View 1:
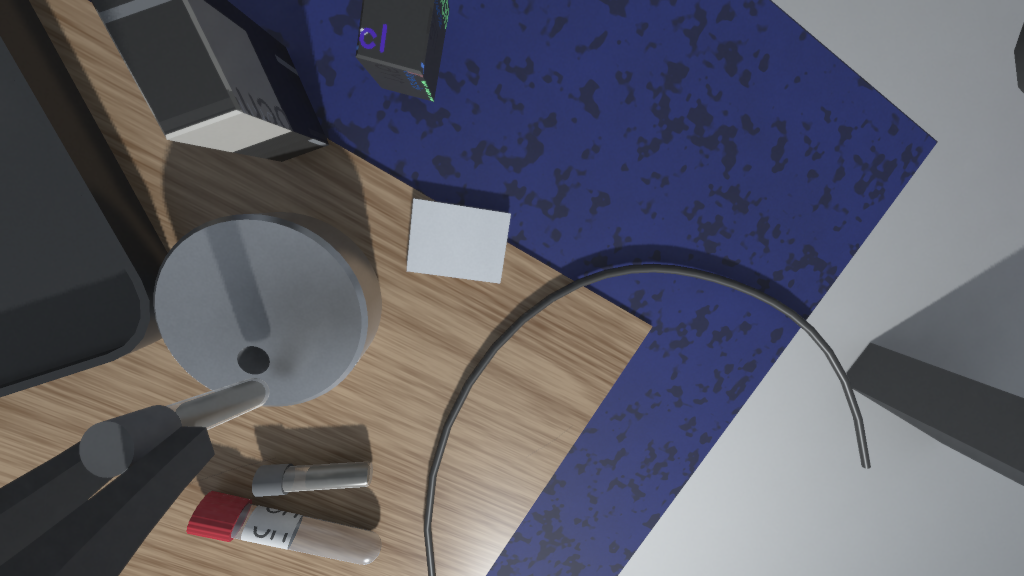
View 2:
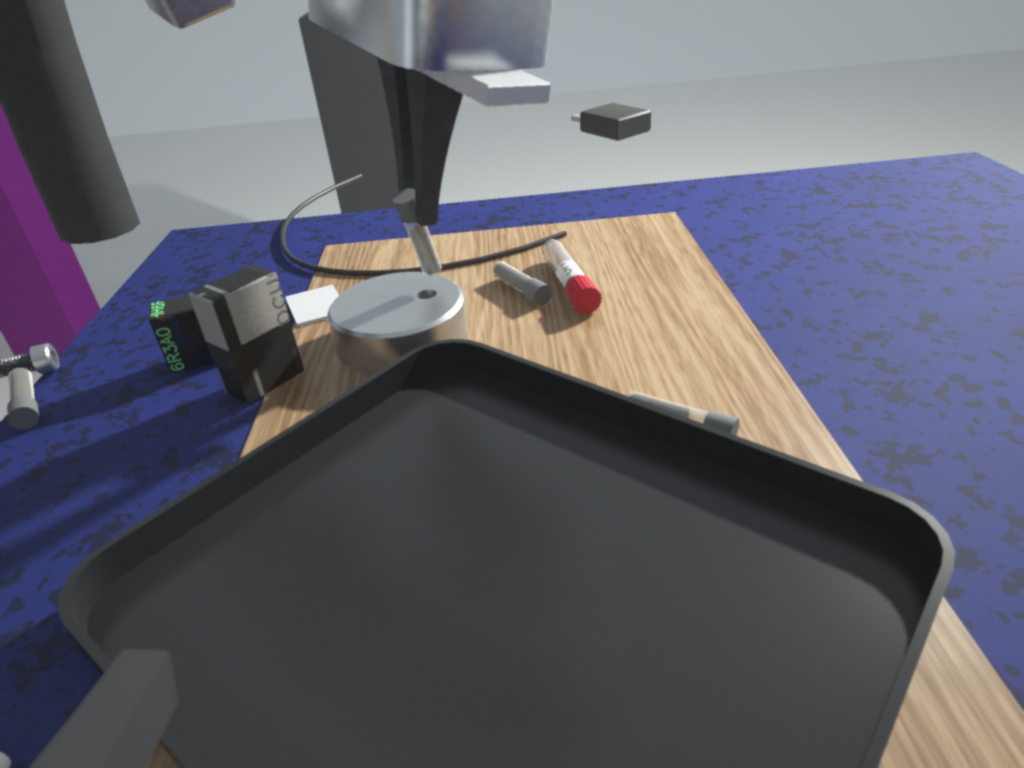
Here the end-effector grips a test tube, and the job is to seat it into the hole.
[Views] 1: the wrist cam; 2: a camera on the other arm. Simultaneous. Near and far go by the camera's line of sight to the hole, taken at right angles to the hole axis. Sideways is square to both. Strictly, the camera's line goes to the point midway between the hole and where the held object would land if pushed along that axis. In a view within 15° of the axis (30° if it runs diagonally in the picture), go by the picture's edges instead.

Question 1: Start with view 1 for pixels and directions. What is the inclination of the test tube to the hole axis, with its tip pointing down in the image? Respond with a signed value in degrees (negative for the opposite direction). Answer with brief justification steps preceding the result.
Tip at [256, 391]
30 mm back along its center line: [152, 432]
If it were straight, that would be at [173, 464]
The difference has a component of 39.6 px up in the image
At about 5.21 px/mm, that's 39.6 / 5.21 = 7.6 mm
Its rear end leans asin(7.6 / 30) = 15° that way, so its tip points down in the image
Answer: 15
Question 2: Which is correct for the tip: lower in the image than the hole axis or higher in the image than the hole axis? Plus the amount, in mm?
lower, 7.3 mm
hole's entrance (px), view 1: [253, 360]
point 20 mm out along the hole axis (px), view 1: [206, 394]
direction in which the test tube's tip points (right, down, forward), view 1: [0.02, 0.01, 1.00]
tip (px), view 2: [432, 271]
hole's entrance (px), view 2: [426, 294]
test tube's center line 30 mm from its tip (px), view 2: [411, 213]
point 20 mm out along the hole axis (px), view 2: [419, 251]
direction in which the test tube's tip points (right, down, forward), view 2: [0.21, 0.66, 0.72]
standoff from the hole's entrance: 7.6 mm
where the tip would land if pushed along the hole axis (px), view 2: [435, 286]
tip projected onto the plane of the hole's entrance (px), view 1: [270, 379]
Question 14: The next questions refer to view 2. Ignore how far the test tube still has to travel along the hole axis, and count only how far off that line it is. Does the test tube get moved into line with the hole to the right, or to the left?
left
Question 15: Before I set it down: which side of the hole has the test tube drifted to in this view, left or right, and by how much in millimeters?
Right, 4.1 millimeters
